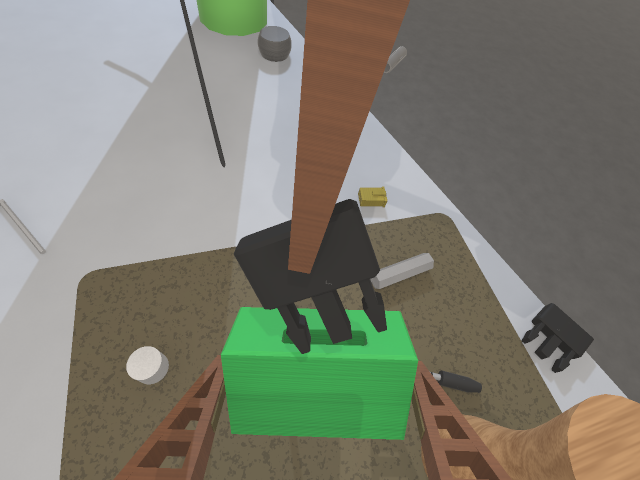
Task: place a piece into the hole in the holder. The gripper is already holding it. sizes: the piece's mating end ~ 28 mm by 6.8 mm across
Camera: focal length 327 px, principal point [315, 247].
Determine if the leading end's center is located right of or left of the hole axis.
right
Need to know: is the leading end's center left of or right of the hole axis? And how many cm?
0.57 cm right
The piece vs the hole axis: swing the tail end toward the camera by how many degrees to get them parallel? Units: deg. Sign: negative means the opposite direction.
-3
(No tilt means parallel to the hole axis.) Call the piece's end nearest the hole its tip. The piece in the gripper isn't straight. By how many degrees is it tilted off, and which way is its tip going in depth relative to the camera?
3°, tip away from the camera
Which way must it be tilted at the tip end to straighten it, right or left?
left
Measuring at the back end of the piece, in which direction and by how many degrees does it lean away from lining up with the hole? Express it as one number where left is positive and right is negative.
+22°
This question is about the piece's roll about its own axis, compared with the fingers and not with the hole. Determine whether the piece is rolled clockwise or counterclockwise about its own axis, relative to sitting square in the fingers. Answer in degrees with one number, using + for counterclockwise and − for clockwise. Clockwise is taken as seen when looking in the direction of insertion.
-1
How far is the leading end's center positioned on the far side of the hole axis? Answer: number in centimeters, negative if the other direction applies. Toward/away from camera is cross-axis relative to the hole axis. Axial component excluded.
-1.55
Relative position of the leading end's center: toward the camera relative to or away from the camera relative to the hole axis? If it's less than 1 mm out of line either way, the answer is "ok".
toward
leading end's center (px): [342, 334]
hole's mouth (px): [324, 336]
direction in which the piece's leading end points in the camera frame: [0.36, 0.84, 0.40]
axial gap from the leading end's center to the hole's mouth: 1.40 cm
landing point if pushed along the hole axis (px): [340, 371]
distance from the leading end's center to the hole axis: 1.65 cm
